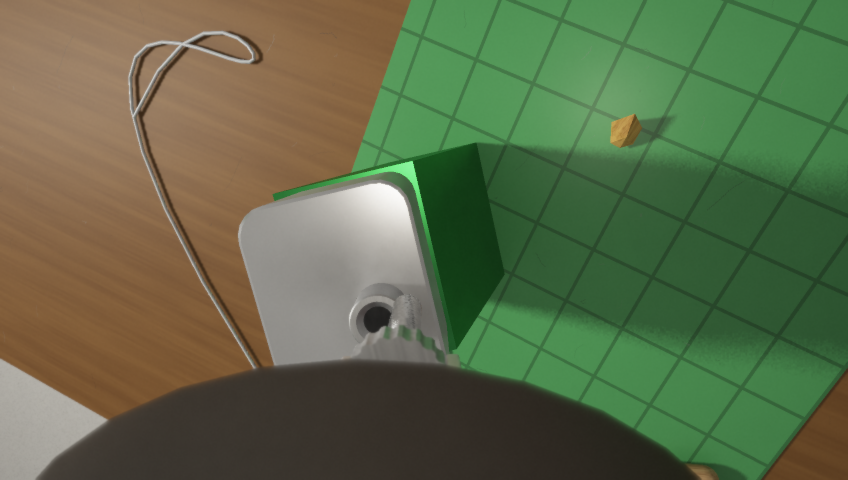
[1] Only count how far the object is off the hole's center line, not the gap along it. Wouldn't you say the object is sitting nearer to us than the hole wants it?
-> Yes

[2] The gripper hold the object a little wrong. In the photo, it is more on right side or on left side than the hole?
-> Right side

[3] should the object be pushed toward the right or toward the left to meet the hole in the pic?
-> toward the left

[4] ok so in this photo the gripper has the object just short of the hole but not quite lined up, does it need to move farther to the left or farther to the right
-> farther to the left
